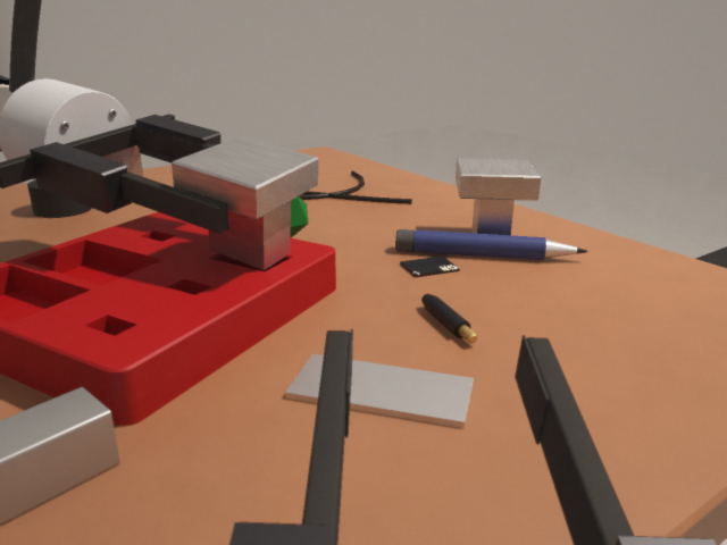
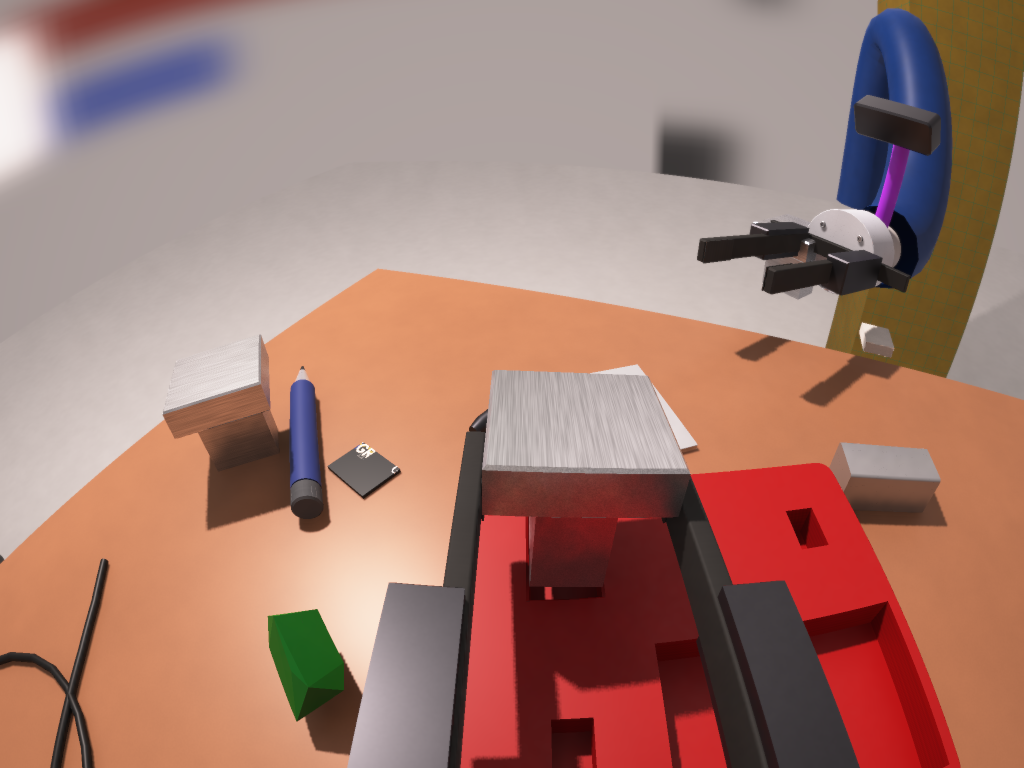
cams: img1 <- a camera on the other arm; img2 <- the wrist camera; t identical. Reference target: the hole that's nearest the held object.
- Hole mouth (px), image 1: x=250, y=257
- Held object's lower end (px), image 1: x=250, y=251
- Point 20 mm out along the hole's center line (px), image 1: x=248, y=223
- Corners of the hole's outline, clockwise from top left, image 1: x=209, y=257, x=237, y=245, x=291, y=256, x=264, y=270
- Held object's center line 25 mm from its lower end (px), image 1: x=248, y=210
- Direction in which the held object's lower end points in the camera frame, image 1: [-0.07, 0.86, 0.50]
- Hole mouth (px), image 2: x=563, y=551
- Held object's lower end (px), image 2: x=563, y=545
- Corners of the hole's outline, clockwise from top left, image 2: x=528, y=511, x=592, y=508, x=602, y=595, x=529, y=598
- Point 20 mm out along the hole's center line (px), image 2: x=563, y=515
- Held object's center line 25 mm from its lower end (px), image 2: x=570, y=491
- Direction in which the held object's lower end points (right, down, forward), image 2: [-0.03, 0.88, 0.47]
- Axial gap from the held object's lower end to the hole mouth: 4 mm
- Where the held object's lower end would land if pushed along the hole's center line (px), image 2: x=563, y=551
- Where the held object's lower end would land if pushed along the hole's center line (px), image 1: x=250, y=257

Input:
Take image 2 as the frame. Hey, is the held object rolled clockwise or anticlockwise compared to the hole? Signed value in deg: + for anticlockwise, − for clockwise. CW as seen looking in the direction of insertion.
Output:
0

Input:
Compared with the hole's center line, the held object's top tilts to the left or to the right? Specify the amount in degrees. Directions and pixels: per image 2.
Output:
5 degrees right

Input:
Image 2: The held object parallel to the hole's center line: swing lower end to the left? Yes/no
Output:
No

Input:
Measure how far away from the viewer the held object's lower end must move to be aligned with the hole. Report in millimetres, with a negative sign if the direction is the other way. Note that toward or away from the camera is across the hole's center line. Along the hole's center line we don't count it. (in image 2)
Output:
0

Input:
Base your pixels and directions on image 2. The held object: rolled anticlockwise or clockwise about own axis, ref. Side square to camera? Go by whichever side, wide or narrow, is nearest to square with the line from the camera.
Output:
Anticlockwise

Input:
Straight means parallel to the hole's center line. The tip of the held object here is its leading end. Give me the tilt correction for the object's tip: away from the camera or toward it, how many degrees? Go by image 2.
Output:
Away from the camera, 7°

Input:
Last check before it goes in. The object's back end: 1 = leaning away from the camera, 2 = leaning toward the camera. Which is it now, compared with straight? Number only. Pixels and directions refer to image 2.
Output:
1
